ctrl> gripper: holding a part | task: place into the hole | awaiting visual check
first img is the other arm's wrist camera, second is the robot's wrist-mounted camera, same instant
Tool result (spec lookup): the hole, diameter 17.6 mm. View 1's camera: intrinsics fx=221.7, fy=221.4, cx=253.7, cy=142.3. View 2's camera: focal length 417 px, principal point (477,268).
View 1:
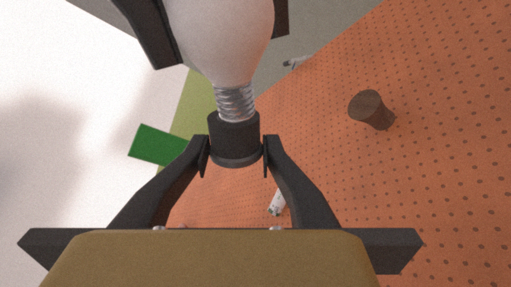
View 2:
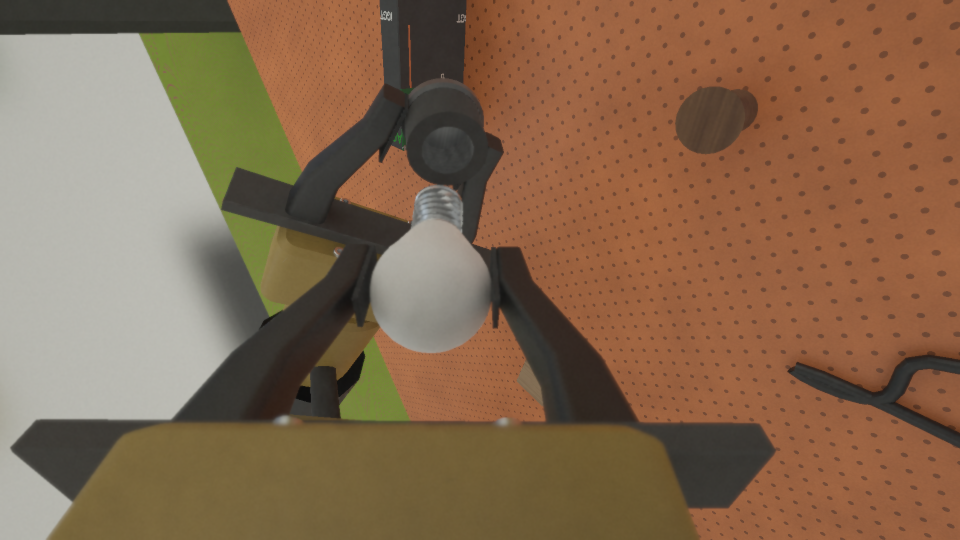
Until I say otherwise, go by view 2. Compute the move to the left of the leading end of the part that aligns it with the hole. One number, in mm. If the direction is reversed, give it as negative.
-5.6
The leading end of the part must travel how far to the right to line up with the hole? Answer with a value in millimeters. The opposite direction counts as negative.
5.6
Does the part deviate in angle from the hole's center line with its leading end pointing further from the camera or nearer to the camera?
nearer
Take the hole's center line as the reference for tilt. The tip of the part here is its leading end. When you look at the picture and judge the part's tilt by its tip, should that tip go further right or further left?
The tip should go further left.
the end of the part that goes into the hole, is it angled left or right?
right
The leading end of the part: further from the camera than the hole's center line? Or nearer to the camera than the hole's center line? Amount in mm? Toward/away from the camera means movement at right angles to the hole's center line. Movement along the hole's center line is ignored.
14.4 mm further
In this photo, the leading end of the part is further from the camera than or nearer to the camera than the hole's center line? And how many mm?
14.4 mm further
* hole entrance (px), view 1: (233,116)
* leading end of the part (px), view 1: (237,112)
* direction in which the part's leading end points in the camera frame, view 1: [0.09, 0.76, 0.65]
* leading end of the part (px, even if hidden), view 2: (438,202)
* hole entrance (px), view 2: (447,151)
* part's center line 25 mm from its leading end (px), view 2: (434,257)
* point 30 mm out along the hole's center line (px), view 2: (457,204)
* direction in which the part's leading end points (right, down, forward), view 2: [0.00, -0.79, 0.61]
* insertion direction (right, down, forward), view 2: [-0.14, -0.71, 0.69]
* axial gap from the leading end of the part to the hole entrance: 8.2 mm
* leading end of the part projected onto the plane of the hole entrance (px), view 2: (437,188)
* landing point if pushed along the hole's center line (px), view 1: (238,129)
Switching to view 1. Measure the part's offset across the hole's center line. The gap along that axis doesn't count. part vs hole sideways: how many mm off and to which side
2.0 mm, right
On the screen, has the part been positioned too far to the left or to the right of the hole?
It has been positioned too far to the right.
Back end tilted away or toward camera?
toward
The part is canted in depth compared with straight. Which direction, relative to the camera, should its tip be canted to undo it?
Toward the camera
